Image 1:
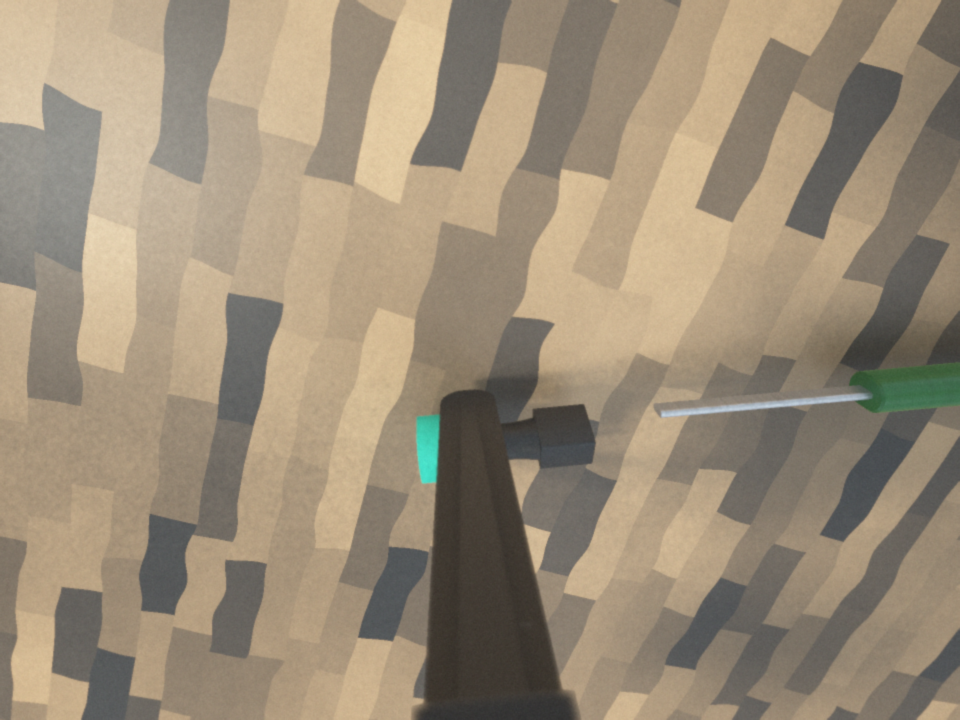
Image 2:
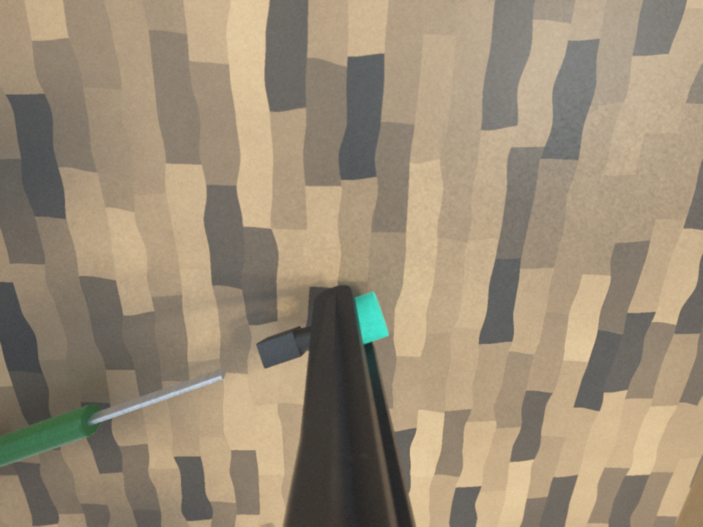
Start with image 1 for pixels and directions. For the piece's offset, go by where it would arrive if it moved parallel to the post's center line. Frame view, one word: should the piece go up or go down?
up
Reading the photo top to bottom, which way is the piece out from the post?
Toward the bottom
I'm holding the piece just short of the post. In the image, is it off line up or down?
down
